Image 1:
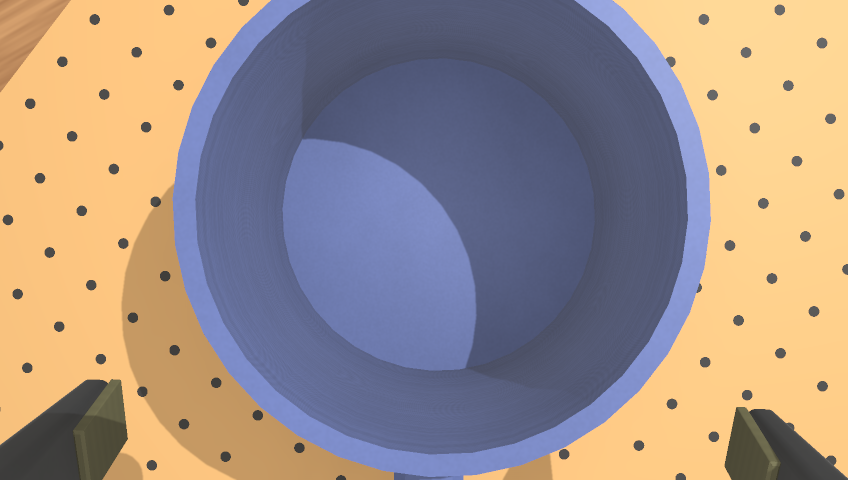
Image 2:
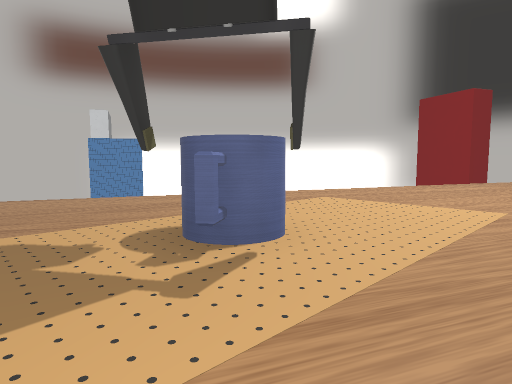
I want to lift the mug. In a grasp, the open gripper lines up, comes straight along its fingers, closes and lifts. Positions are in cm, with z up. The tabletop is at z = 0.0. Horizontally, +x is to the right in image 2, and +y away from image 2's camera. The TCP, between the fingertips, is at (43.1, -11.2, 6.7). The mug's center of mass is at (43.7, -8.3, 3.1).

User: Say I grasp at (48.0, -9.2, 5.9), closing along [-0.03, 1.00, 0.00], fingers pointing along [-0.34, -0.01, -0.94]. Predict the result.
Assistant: A finger catches its edge, and pushes it aside.
